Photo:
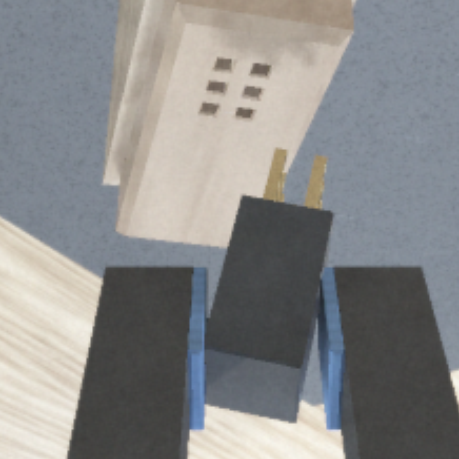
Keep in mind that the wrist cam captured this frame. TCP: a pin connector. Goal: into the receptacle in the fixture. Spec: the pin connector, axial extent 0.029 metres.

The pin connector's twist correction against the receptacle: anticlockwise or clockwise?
The twist correction is clockwise.
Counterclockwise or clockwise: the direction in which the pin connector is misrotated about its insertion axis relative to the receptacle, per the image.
counterclockwise
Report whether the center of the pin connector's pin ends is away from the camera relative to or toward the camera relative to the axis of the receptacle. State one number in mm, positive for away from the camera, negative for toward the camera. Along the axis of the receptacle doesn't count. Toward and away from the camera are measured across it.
-1.7
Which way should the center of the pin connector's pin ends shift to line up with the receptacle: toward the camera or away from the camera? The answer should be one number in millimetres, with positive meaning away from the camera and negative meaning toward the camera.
+1.7
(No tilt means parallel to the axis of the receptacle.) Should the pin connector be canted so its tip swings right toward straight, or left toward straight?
Left
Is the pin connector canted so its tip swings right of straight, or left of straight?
Right
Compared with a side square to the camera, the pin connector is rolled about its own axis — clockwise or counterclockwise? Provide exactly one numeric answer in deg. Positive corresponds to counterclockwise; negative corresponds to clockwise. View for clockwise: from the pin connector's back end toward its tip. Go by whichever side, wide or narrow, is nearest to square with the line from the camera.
+5
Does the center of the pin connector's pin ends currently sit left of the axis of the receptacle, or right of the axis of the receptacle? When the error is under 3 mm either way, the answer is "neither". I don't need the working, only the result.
right
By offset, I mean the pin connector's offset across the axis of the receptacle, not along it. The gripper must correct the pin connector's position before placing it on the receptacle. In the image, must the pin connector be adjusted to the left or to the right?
To the left
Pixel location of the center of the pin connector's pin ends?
[299, 178]
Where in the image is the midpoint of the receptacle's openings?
[234, 90]
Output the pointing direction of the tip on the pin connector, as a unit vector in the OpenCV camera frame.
[0.22, -0.79, 0.58]
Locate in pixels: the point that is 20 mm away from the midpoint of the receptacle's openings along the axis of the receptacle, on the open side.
[233, 213]
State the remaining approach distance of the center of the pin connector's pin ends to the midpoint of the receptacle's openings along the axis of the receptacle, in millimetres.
15.8 mm
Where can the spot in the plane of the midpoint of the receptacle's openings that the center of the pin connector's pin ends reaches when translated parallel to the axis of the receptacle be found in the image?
[296, 82]
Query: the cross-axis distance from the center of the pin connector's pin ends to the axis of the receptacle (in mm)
8.7 mm
